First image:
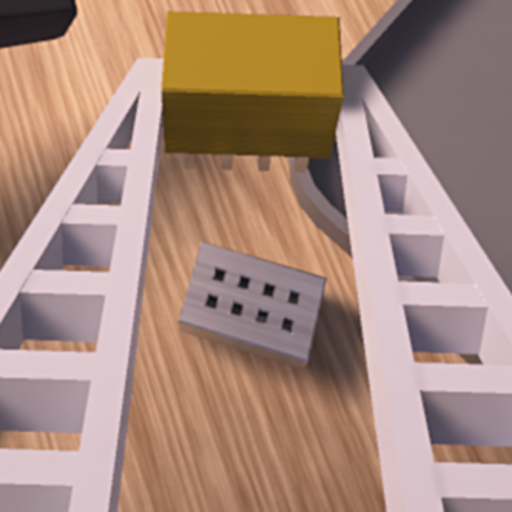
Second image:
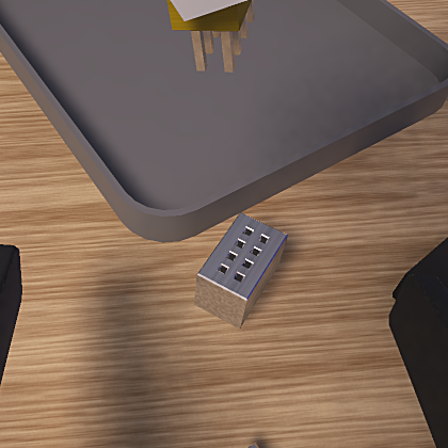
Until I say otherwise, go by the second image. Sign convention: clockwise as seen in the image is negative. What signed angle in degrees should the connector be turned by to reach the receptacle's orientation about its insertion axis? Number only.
-14
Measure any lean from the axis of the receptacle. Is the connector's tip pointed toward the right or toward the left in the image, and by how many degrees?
Toward the right, 11°
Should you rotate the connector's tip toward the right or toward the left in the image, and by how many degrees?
Toward the left, 11°
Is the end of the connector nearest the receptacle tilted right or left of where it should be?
right
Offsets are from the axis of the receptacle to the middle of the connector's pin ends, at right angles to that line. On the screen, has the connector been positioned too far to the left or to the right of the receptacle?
It has been positioned too far to the left.
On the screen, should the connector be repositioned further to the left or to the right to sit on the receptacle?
It should be repositioned further to the right.
